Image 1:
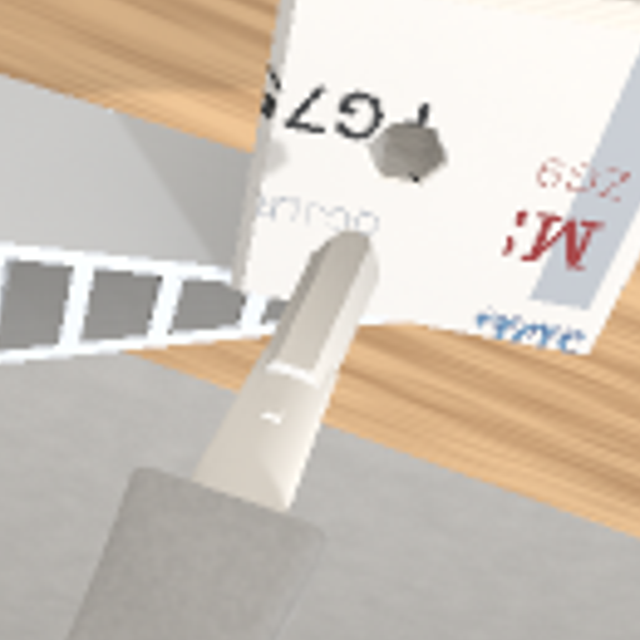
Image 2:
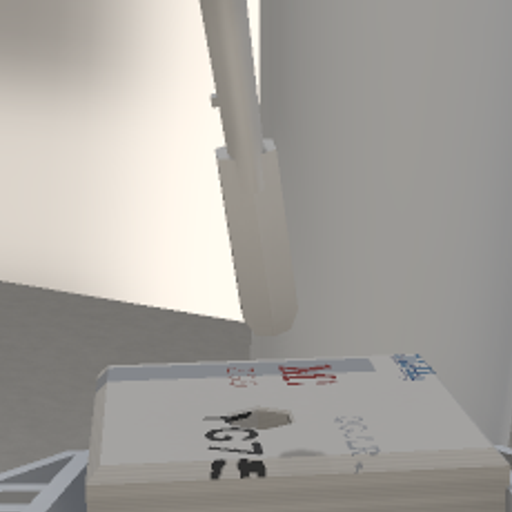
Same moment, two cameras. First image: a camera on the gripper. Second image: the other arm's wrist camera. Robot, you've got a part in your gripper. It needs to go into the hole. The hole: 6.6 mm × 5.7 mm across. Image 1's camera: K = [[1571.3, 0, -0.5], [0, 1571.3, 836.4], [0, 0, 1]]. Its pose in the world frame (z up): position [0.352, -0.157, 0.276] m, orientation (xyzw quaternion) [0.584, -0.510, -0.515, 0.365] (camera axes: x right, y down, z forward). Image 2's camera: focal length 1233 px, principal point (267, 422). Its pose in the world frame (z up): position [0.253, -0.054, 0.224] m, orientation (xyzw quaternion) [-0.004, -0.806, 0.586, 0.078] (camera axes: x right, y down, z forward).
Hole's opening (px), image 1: (405, 155)
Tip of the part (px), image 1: (353, 248)
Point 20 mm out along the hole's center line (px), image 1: (365, 355)
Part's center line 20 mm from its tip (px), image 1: (273, 420)
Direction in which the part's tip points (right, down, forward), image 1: [0.40, -0.81, 0.44]
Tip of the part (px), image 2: (272, 328)
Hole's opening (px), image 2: (260, 417)
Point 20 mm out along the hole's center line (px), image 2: (257, 206)
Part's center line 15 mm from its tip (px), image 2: (248, 168)
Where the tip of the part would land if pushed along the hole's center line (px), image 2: (273, 425)
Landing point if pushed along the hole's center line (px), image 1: (372, 158)
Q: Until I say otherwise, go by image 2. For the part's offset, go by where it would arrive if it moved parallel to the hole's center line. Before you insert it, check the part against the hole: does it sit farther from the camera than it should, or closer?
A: Closer
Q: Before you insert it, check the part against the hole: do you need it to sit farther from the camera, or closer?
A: Farther
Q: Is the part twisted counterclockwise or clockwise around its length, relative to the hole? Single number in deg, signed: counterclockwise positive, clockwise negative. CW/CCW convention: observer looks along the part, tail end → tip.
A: 0.0
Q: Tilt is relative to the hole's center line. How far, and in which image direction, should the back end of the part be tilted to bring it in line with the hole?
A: 7.2° to the right
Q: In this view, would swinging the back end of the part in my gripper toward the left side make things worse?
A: Yes
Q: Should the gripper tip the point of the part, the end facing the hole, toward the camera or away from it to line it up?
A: Toward the camera
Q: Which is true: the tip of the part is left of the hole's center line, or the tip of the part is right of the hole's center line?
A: Right
